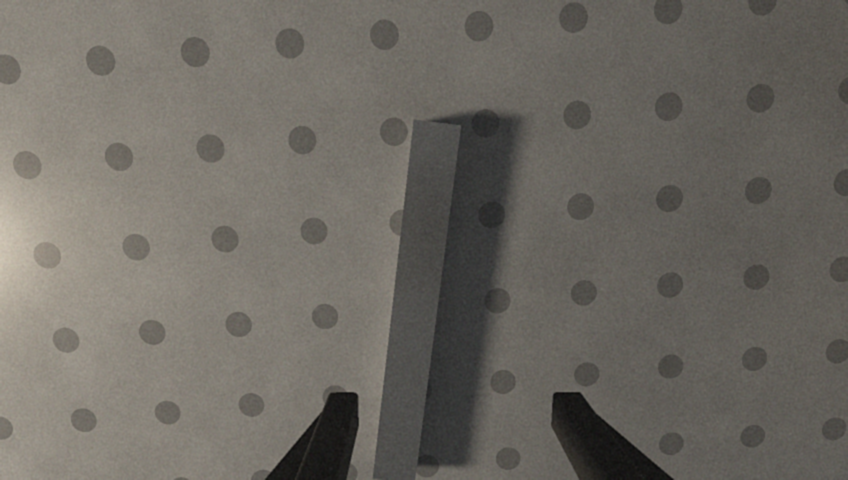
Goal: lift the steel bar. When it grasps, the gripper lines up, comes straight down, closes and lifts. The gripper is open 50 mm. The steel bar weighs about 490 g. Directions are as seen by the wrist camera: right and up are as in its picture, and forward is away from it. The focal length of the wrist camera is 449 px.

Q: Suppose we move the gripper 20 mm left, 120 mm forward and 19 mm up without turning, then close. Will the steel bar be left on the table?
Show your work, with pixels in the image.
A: Open fingertips: [353, 288] and [448, 288]
Their height above the table: 5 mm
Way in: clear.
The fingers overlap it by 9 mm from their tips.
Width at the pads: 22 mm
Once gripped, the pads press on it head-on.
Weight: about 490 g
Center of mass: [414, 308], 10 mm horizontally from the middle of where it's gripped
The pads can hold that.
Answer: No.

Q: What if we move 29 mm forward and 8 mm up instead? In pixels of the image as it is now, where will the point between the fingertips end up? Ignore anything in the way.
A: [449, 351]

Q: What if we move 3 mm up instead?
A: [455, 399]

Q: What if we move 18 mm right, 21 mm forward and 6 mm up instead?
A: [508, 365]

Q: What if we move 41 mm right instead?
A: [614, 409]

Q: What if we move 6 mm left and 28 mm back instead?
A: [433, 463]

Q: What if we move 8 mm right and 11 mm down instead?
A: [487, 452]

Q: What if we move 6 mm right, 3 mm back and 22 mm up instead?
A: [479, 327]
